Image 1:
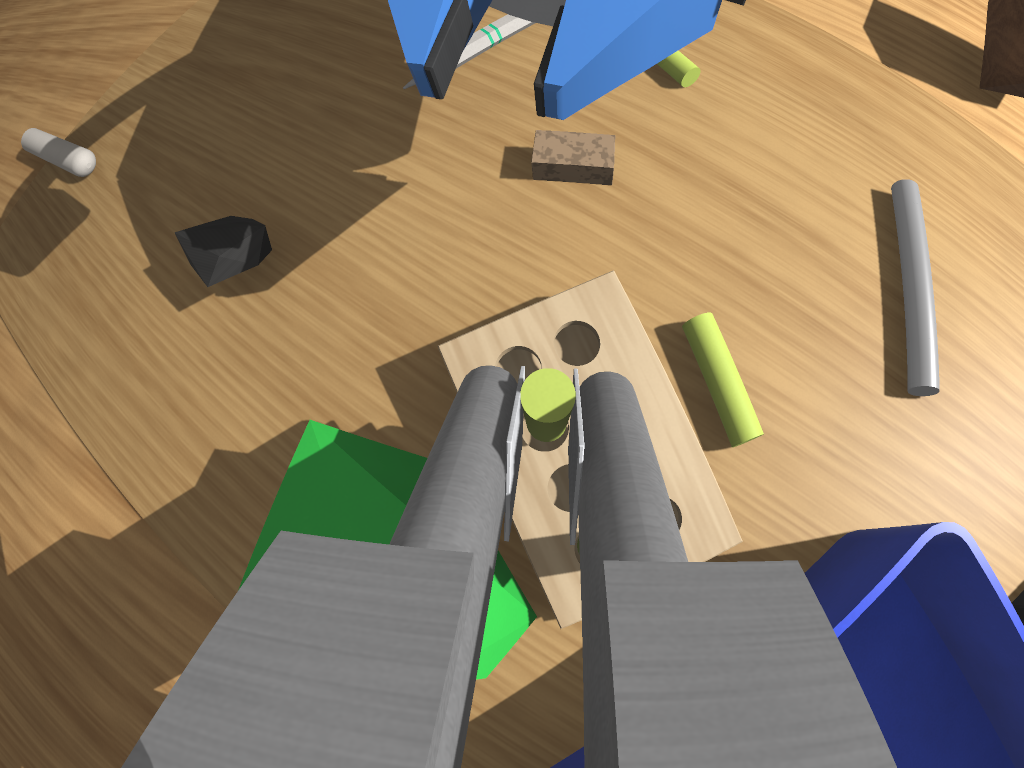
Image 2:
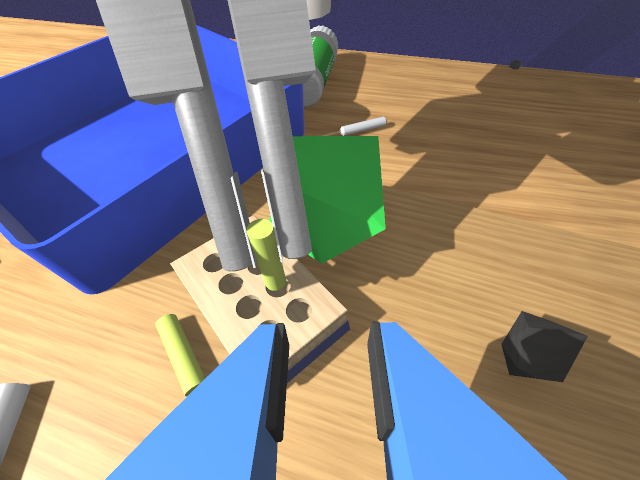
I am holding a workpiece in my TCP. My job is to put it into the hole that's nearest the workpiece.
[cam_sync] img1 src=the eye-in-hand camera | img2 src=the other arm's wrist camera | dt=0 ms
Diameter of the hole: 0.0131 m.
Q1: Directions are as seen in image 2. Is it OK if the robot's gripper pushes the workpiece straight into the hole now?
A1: Yes. It's lined up and straight, so push it straight in.
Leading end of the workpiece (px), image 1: (546, 421)
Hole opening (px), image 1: (544, 427)
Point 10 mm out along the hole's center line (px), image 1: (544, 423)
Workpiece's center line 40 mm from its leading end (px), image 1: (547, 395)
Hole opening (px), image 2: (278, 286)
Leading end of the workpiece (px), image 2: (275, 281)
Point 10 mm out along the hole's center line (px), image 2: (275, 275)
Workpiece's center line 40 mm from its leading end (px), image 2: (260, 229)
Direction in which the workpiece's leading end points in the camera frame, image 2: [0.04, 0.60, 0.80]
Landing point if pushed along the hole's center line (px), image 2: (277, 287)
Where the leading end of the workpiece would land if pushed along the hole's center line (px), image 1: (546, 424)
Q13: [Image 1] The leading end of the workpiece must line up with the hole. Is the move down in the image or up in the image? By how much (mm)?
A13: Down, 0.8 mm
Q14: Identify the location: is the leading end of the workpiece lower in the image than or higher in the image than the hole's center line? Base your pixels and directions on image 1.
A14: Higher
